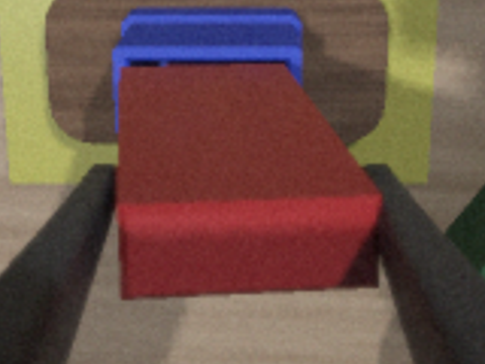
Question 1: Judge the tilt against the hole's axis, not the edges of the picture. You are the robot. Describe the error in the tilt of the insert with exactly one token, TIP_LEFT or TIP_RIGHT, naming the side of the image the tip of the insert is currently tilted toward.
TIP_LEFT
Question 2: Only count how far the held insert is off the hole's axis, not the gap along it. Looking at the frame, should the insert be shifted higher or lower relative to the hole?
Lower
